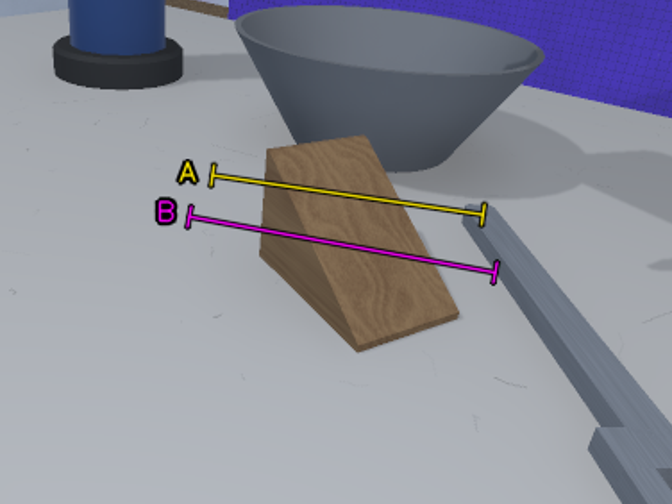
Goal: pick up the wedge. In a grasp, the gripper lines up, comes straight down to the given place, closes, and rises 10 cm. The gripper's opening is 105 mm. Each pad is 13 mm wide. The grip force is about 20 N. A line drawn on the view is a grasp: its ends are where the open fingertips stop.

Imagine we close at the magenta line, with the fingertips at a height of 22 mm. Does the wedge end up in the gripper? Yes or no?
No
